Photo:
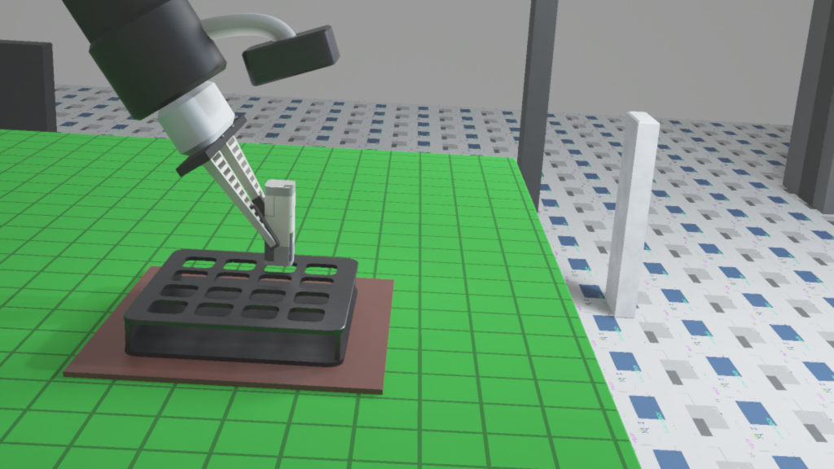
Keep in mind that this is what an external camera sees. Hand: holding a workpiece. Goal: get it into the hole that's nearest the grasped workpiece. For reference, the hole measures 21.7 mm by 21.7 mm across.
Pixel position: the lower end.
(279, 261)
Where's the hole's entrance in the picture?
(280, 266)
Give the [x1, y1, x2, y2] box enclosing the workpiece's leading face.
[263, 256, 294, 266]
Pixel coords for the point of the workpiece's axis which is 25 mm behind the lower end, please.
(279, 226)
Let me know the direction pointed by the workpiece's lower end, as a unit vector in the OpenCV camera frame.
[-0.05, 0.95, 0.30]
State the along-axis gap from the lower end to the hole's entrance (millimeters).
3.2
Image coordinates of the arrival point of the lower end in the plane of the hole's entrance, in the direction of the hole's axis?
(279, 266)
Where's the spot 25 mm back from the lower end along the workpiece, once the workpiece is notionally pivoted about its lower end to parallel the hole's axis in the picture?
(279, 226)
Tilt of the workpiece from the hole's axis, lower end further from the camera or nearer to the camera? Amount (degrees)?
0 deg
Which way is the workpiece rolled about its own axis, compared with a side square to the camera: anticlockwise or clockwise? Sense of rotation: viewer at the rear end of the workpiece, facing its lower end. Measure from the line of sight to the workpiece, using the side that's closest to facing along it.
clockwise
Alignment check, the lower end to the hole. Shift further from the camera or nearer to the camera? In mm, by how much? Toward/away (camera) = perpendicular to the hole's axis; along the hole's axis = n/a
1.3 mm nearer
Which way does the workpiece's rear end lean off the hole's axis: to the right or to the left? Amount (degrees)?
0 deg
